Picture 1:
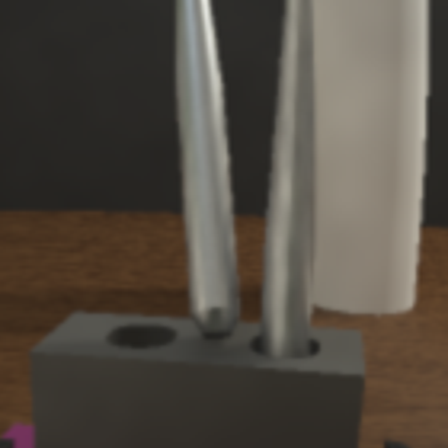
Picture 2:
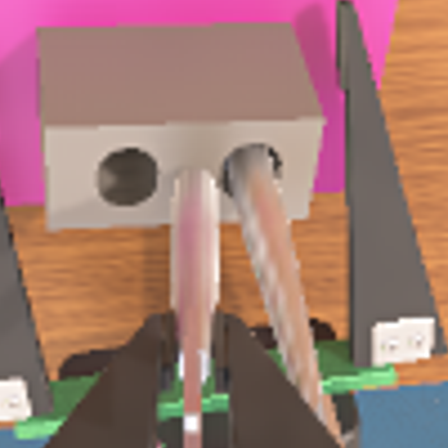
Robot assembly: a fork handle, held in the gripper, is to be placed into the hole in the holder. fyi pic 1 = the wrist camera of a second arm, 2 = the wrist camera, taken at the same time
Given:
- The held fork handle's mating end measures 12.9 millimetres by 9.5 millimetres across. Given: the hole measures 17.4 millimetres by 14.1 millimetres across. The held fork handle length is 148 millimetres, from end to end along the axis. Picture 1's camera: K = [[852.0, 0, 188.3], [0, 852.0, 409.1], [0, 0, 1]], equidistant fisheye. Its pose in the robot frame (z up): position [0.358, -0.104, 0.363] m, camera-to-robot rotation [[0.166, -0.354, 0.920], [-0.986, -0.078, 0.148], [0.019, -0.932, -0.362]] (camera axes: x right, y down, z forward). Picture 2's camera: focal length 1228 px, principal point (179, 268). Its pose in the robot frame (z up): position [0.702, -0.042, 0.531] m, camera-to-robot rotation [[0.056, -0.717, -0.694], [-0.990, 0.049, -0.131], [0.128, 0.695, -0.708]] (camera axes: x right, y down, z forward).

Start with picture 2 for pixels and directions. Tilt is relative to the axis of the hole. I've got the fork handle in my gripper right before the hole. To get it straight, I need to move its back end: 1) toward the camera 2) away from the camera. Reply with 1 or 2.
2

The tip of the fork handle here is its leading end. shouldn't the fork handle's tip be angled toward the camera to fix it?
yes

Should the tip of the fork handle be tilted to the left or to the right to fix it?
The tip should be tilted to the left.

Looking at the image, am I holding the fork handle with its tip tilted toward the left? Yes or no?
No

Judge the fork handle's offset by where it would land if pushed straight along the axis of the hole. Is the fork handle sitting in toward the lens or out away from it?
out

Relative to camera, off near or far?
Far
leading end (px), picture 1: (217, 335)
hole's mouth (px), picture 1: (141, 335)
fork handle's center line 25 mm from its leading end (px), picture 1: (208, 214)
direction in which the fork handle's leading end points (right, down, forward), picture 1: [0.06, 0.99, -0.12]
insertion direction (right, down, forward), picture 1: [-0.02, 0.93, 0.36]
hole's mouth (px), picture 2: (127, 177)
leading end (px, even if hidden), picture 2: (195, 190)
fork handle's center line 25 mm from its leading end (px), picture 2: (195, 217)
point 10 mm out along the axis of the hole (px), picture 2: (131, 206)
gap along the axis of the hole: 2.0 mm
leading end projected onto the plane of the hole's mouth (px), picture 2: (194, 184)
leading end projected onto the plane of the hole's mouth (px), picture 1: (216, 344)
